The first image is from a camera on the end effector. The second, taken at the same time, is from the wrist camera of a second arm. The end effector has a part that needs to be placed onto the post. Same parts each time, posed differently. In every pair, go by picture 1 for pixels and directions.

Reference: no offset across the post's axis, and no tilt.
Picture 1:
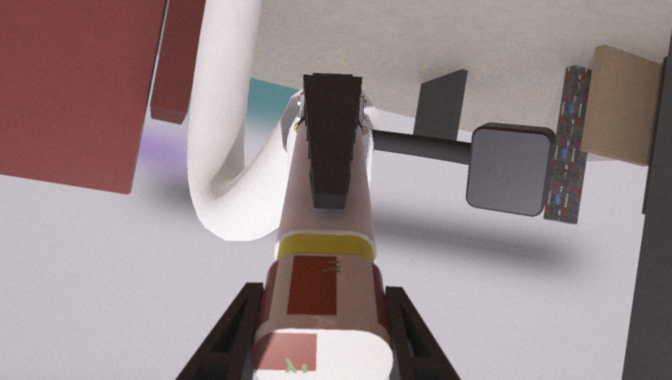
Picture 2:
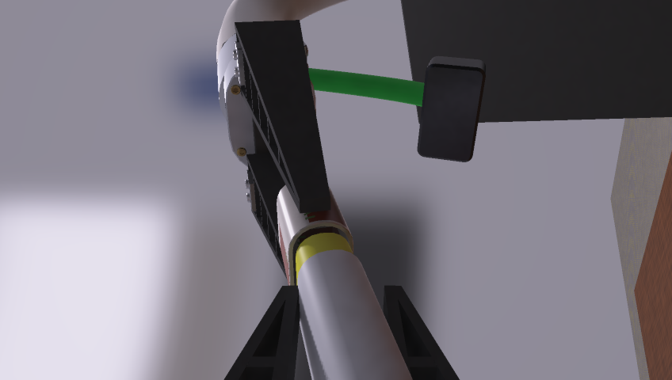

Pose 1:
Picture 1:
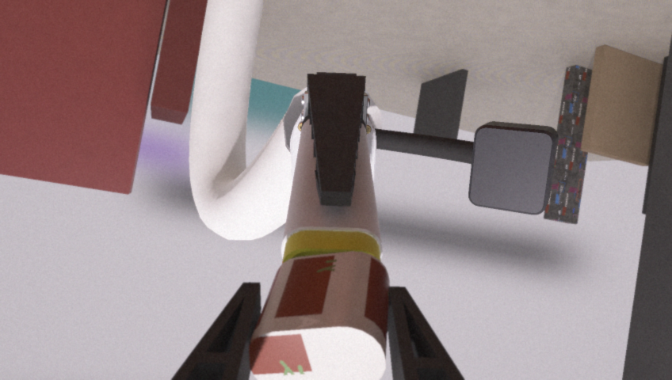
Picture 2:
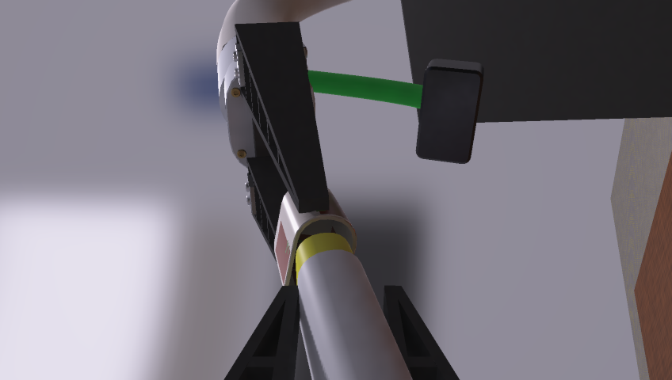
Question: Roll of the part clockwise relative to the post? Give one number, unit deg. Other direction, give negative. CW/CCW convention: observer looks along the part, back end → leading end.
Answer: -14
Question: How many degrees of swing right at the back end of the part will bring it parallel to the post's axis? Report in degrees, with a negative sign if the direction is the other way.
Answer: 7

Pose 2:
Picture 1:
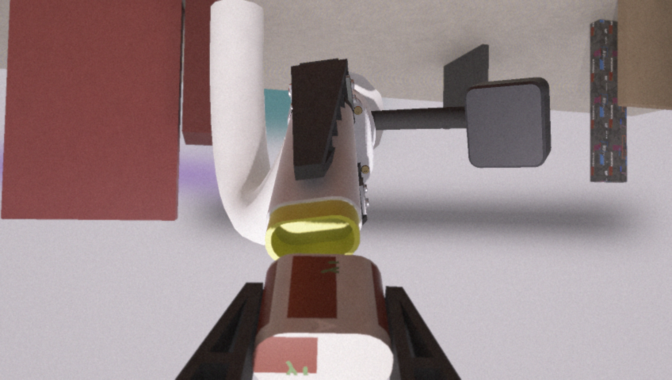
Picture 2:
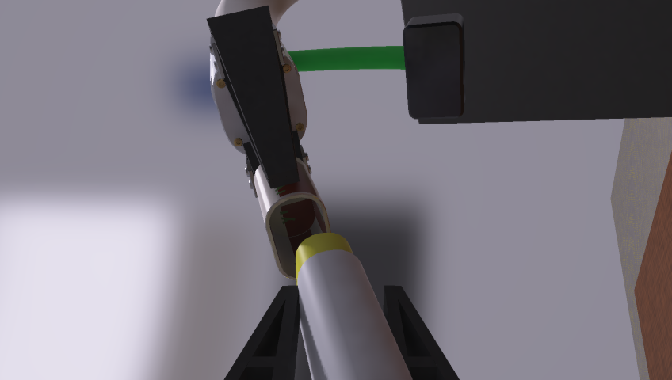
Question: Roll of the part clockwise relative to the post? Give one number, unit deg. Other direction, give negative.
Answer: 10
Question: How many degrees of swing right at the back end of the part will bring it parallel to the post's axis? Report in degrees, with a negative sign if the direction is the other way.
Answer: -1

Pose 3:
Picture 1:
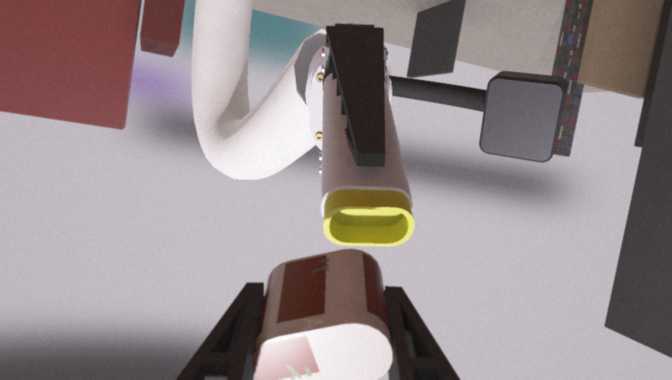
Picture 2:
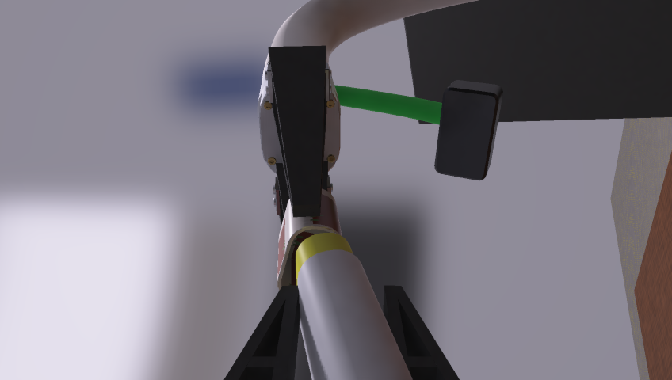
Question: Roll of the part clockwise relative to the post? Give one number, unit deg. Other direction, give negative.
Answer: -16
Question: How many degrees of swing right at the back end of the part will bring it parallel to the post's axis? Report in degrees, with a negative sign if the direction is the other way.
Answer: 1

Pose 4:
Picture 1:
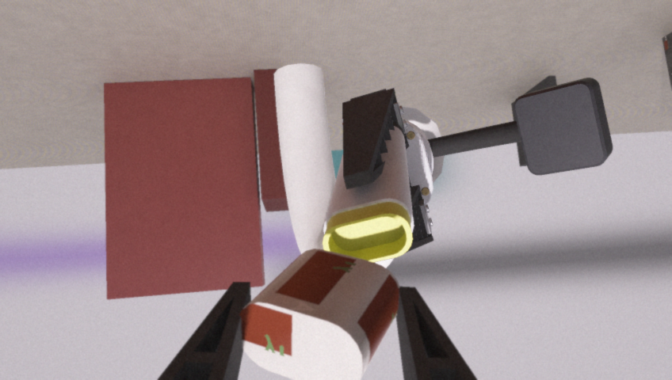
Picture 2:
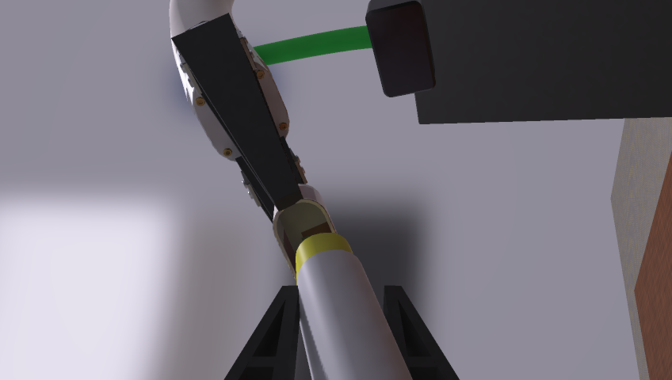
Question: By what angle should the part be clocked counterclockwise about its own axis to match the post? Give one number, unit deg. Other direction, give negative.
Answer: 20
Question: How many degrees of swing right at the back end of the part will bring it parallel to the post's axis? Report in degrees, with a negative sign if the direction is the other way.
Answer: 18

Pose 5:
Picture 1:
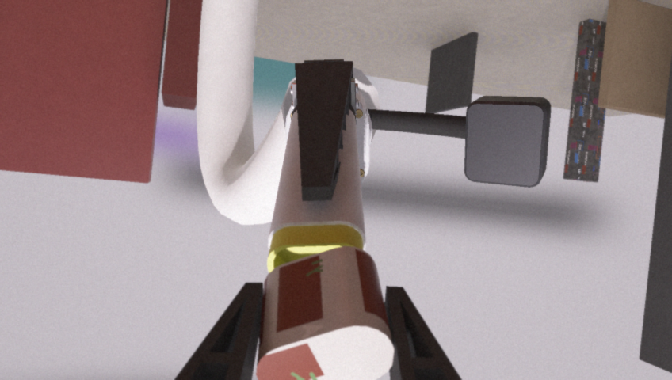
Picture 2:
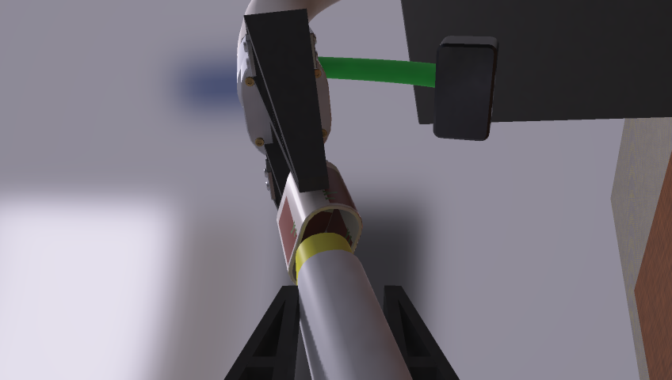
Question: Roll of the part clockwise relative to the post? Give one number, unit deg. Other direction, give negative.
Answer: -17
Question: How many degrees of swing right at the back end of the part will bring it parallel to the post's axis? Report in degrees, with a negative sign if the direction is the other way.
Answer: -4
